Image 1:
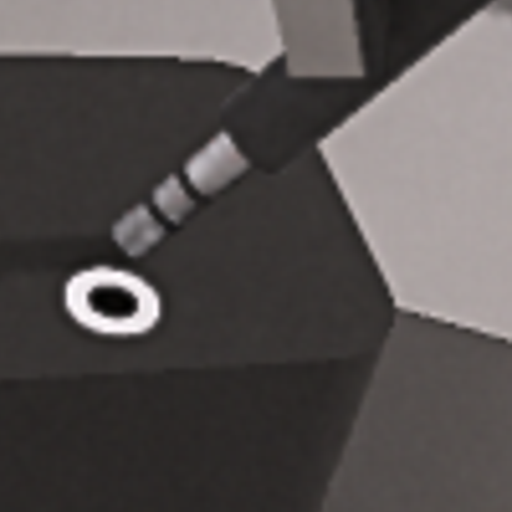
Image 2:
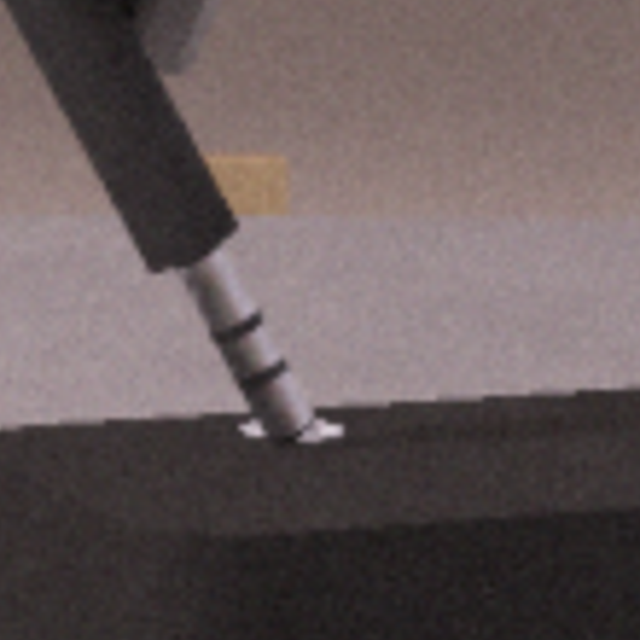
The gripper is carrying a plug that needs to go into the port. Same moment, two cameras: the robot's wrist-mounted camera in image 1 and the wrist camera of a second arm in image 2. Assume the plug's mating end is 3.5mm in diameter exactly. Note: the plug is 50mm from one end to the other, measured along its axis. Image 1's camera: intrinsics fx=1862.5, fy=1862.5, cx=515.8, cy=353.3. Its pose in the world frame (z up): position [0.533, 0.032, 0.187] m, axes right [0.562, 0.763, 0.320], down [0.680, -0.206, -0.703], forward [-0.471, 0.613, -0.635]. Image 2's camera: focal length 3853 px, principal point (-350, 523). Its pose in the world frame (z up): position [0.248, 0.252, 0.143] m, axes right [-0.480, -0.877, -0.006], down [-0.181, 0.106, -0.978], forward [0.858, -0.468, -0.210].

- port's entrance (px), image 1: (112, 301)
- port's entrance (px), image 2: (292, 429)
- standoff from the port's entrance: 0.7 mm
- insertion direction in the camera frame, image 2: [0.01, 0.98, 0.21]
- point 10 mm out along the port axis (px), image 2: (296, 282)
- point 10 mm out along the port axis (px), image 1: (138, 197)
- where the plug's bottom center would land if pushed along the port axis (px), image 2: (294, 446)
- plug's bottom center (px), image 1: (127, 243)
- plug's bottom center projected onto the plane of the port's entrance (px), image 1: (125, 250)
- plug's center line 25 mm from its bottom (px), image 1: (362, 46)
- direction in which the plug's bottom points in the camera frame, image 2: [0.49, 0.86, 0.15]
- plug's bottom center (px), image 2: (295, 435)
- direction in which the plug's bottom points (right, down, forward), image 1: [-0.74, 0.52, 0.43]
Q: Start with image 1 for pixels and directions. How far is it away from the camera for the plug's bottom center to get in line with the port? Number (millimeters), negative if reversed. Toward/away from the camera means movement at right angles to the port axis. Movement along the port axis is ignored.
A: -5.9
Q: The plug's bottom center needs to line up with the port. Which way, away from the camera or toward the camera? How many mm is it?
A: toward, 5.9 mm
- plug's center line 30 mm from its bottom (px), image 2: (78, 33)
